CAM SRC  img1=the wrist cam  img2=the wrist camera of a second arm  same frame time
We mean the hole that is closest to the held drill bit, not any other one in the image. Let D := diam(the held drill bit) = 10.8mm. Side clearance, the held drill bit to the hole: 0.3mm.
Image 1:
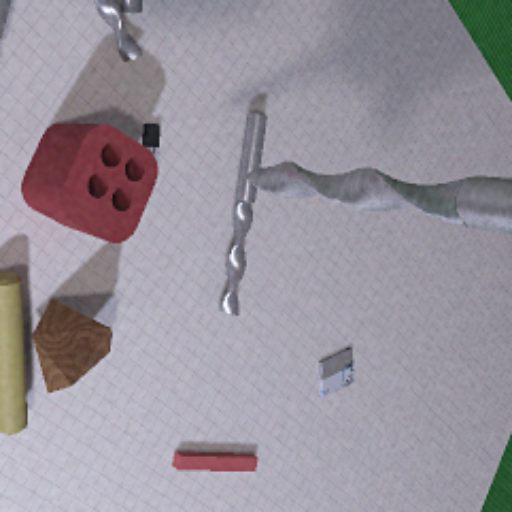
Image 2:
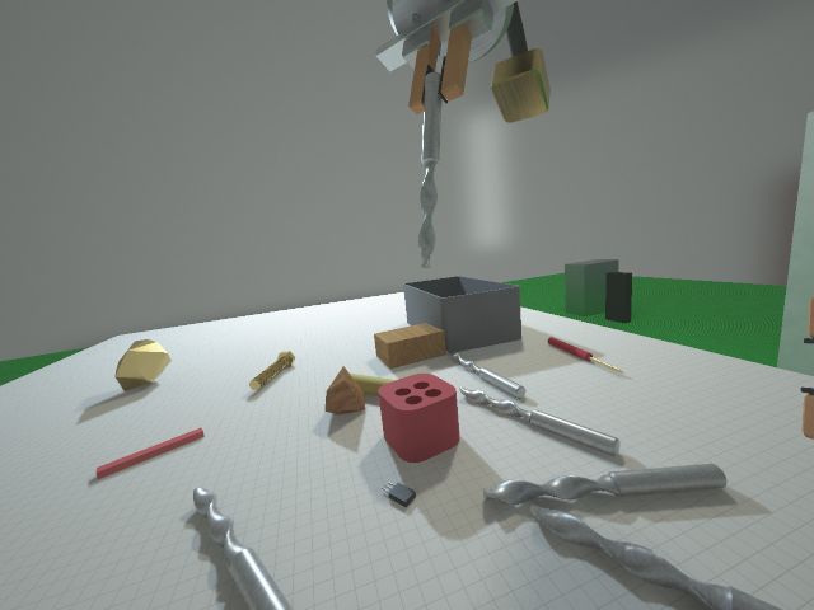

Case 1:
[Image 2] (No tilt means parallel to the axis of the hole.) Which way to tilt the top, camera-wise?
Toward the camera.
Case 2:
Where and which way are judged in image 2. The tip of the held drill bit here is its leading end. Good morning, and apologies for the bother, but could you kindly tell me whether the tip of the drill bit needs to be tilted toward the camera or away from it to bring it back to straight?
Away
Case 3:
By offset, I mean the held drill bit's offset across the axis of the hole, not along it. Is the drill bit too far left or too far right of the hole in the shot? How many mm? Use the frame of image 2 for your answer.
Right, 3 mm
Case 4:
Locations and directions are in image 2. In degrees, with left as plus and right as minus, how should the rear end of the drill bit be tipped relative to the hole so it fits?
+8°
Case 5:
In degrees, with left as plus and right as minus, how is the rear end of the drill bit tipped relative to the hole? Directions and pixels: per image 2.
-8°
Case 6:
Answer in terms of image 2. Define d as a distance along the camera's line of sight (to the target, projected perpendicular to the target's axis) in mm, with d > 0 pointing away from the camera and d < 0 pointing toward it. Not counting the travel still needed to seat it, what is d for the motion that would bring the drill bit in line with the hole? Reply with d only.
-4
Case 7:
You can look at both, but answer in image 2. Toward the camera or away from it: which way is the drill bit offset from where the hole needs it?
Away
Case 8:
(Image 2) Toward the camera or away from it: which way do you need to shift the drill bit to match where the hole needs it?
Toward
